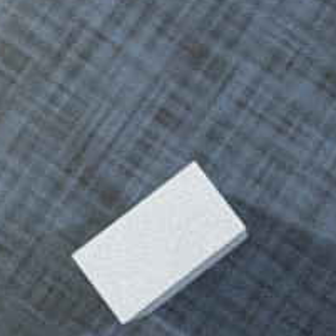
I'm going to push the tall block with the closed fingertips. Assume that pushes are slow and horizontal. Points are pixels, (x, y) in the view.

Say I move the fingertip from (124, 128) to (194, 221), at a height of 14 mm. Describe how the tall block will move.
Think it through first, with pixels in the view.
In the view, it goes mostly down.
The center of mass is at (170, 245). Projected to the push's height, it's at (176, 247).
The push's line passes right of the center of mass.
Pushing down, right of the center of mass, turns it clockwise.
Answer: It slides, and turns clockwise by about 20° (seen from above).
